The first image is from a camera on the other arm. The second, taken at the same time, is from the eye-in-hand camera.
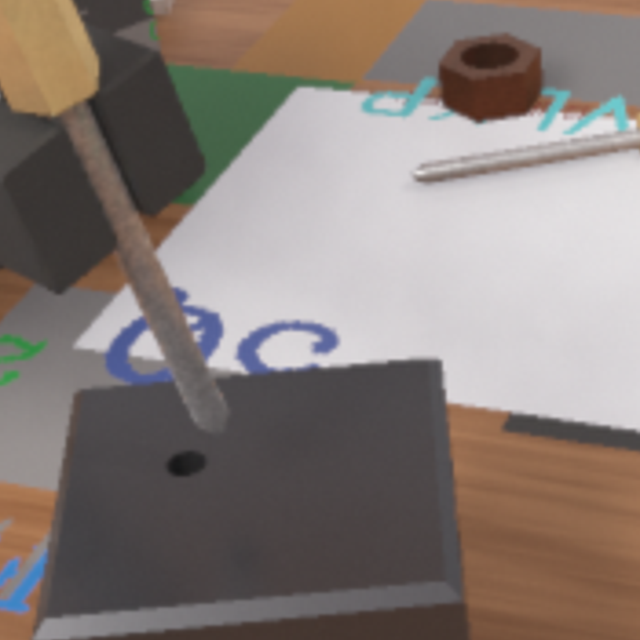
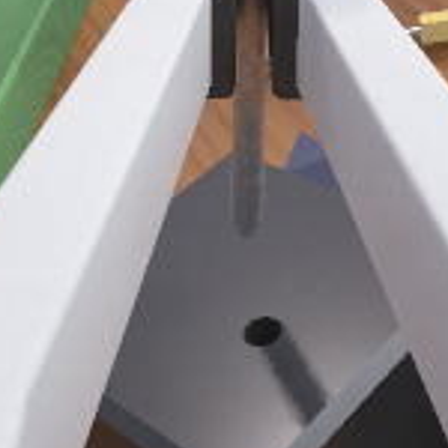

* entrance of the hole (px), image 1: (186, 463)
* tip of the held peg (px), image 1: (218, 430)
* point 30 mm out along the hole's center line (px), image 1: (136, 247)
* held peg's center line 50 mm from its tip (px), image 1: (46, 64)
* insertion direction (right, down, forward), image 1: [0.05, 0.73, 0.68]
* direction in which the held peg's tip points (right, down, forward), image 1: [0.19, 0.61, 0.77]
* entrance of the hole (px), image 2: (262, 331)
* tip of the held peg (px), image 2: (247, 234)
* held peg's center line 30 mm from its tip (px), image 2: (250, 23)
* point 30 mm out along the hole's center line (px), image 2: (212, 123)
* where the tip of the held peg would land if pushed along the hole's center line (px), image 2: (259, 288)
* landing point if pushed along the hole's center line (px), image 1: (230, 487)

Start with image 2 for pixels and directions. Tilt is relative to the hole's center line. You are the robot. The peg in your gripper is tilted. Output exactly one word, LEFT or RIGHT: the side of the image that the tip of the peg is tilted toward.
LEFT

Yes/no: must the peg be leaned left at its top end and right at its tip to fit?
yes

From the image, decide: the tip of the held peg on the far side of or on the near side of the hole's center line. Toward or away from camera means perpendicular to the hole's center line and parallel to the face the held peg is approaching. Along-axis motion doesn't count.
far side

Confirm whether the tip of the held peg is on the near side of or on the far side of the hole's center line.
far side

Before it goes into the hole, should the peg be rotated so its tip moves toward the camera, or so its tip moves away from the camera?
It should be rotated so its tip moves toward the camera.

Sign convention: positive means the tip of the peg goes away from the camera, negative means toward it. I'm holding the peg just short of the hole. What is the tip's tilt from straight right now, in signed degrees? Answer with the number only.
2.0

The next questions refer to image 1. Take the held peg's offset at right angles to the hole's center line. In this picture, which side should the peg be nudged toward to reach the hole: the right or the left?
It should be nudged toward the left.

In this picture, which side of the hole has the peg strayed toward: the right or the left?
It has strayed toward the right.

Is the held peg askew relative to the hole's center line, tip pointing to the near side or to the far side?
far side
